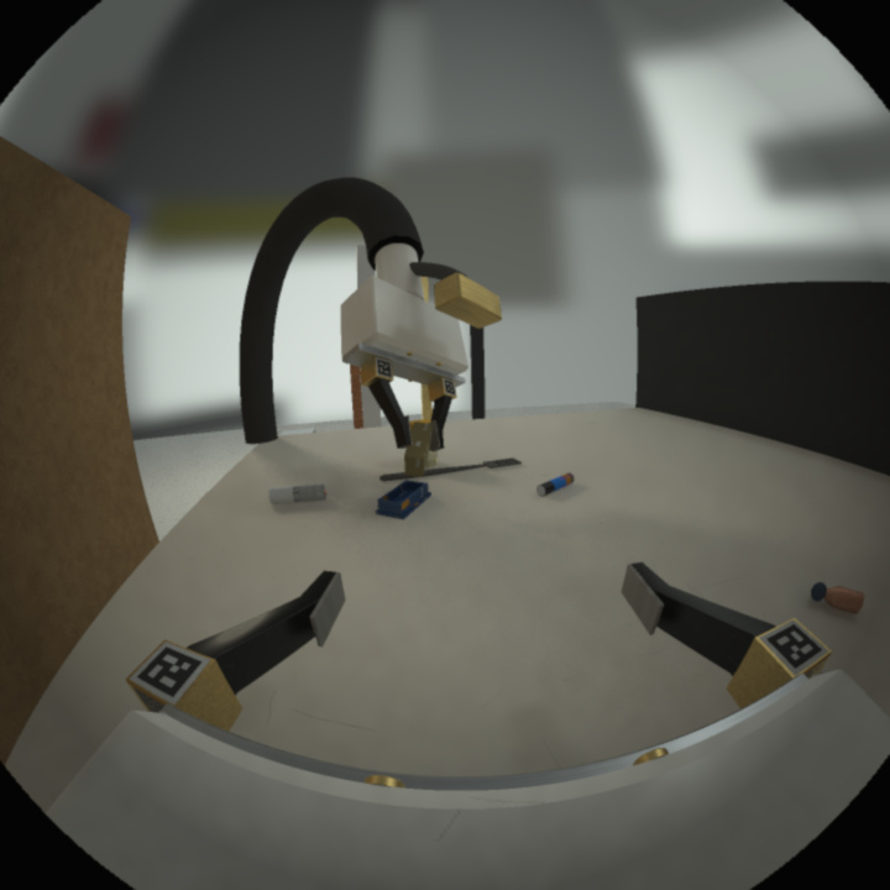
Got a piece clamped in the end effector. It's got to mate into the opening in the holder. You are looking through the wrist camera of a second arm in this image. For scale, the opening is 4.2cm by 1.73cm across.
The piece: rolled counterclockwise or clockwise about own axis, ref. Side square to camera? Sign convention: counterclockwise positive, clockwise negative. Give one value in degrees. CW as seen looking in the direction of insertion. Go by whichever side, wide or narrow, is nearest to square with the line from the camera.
-9

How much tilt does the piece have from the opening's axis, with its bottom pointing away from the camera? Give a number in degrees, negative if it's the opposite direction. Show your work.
If it were straight, the piece would be seen about 74° from end-on
It's seen about 43° from end-on
Its rear end leans 74 - 43 = 31° towards the camera, so its bottom points away from the camera
Answer: +31

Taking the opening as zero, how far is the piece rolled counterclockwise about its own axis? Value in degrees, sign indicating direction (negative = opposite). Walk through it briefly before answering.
Across its bottom, its midline runs from (409, 456) to (427, 459)
Matched to the opening, that would run from (410, 454) to (426, 460)
So it's rolled about 16° counterclockwise
Answer: +16
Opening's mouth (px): (403, 490)
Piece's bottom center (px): (418, 457)
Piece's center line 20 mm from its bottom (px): (418, 439)
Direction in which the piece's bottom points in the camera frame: [-0.07, 0.74, 0.67]
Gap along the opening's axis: 26.0 mm
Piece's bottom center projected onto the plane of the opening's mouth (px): (419, 488)
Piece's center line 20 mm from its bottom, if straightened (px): (417, 433)
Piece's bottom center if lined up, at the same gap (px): (401, 460)
